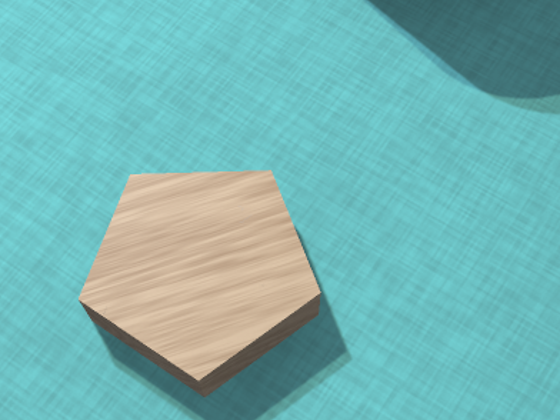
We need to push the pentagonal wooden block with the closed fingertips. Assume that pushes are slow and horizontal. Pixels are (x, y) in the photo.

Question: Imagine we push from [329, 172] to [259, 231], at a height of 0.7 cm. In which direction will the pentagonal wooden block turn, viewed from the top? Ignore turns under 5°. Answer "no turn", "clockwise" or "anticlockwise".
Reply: no turn
